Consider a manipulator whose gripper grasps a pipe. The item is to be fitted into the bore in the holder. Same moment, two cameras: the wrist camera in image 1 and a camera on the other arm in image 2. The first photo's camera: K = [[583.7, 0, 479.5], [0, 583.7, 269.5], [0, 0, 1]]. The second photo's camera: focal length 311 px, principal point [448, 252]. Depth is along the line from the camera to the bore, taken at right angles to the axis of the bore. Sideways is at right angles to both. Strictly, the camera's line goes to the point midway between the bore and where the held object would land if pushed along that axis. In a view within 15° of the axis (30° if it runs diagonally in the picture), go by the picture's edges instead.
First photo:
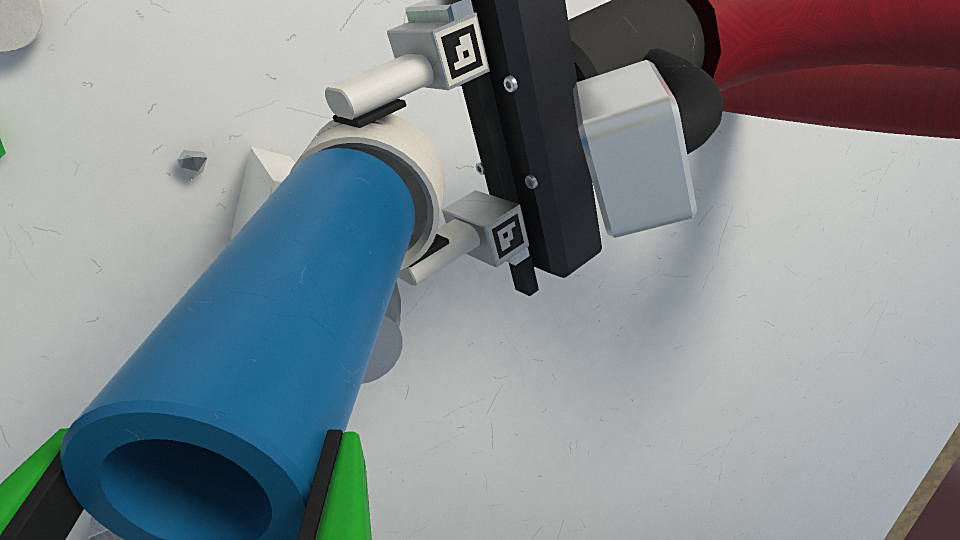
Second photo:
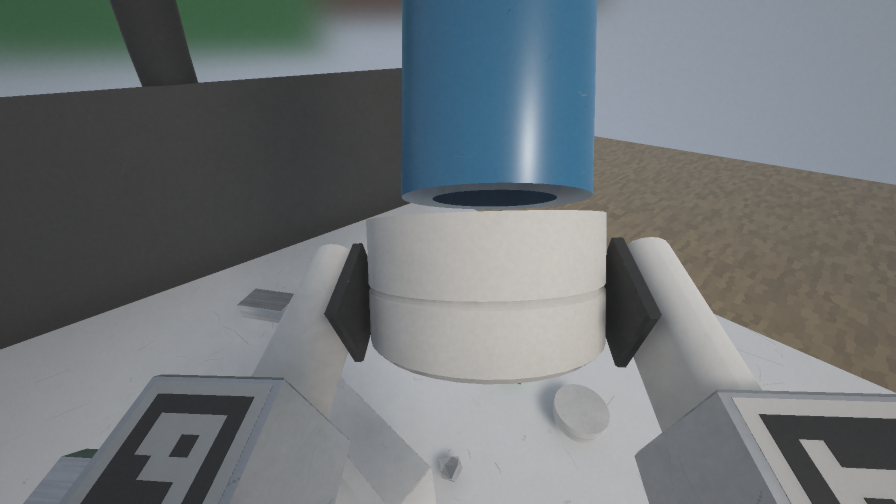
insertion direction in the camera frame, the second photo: [0.03, 1.00, 0.06]
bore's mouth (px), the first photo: [362, 211]
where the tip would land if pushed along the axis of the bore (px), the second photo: [493, 218]
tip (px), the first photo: [349, 211]
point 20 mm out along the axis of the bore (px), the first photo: [347, 246]
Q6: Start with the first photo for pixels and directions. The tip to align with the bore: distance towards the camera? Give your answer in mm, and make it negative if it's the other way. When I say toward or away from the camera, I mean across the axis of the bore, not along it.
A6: -0.5
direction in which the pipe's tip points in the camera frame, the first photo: [0.06, -0.53, 0.84]
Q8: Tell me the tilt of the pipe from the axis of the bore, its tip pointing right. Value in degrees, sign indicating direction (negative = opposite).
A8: 3
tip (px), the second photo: [493, 199]
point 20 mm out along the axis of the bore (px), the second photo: [479, 117]
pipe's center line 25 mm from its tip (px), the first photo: [324, 256]
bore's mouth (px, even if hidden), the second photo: [481, 218]
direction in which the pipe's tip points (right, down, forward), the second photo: [-0.01, 1.00, 0.03]
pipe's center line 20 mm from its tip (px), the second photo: [494, 102]
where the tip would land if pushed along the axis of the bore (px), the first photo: [352, 205]
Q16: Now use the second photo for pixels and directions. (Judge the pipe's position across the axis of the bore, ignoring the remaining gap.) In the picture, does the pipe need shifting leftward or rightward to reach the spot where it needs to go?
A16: It needs shifting leftward.
